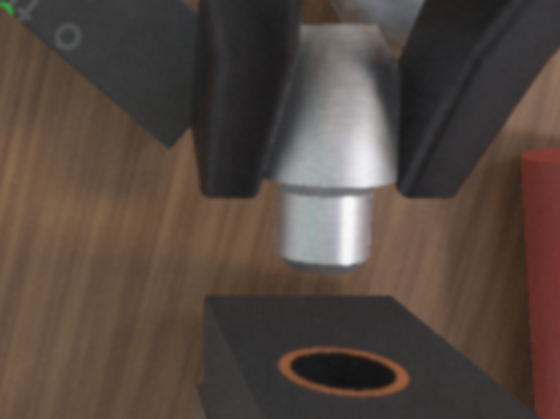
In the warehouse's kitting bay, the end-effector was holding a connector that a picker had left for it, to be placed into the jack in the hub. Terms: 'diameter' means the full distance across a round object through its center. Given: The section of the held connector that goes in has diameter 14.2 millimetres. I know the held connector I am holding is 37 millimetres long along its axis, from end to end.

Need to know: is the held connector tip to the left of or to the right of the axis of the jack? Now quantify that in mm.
Left, 3.5 mm

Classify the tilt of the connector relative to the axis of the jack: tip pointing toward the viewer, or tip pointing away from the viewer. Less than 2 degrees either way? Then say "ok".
ok

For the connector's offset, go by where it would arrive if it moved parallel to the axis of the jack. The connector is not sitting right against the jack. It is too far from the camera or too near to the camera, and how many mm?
Too far from the camera, by 11.2 mm.

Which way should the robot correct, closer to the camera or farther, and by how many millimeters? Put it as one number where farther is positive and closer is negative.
-11.2 mm

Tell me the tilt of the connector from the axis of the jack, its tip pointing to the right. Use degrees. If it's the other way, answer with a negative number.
0

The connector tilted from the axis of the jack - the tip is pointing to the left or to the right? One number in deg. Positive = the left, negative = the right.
0
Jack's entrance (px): (342, 370)
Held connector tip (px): (320, 265)
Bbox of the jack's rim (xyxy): [289, 351, 397, 391]
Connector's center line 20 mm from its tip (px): (324, 136)
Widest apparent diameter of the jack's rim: 109 px
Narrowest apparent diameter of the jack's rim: 38 px
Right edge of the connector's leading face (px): (354, 268)
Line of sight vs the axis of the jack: 69 degrees
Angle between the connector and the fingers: 42 degrees

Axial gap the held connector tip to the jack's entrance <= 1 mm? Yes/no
No
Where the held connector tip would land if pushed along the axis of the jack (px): (318, 340)
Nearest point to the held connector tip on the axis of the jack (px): (344, 288)
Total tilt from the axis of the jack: 0 degrees
